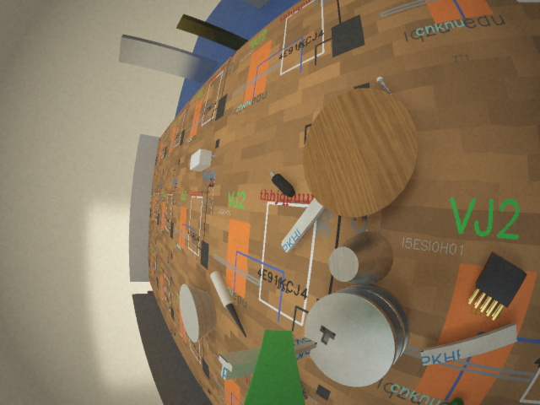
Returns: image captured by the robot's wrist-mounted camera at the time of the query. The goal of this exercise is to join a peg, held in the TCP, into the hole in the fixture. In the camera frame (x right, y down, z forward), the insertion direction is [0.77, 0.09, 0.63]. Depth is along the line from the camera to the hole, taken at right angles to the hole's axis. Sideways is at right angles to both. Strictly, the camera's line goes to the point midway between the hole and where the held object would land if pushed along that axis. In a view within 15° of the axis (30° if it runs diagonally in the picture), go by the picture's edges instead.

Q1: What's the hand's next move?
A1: Swing the peg's back end 5.4 deg down in the image and 9.1 deg away from the camera, pivoting on its tip. Turn it 12.3 deg clockwise, as seen from its back end. Move the peg 0.7 mm up in the image and 1.6 mm toward the camera. Then guide it straight in.
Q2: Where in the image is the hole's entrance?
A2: (325, 336)
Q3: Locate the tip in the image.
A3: (308, 347)
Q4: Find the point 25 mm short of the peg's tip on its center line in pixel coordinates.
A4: (282, 355)
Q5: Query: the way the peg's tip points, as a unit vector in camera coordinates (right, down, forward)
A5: [0.73, 0.27, 0.64]
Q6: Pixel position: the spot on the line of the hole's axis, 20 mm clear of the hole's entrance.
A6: (307, 346)
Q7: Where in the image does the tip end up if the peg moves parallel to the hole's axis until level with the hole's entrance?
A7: (325, 338)
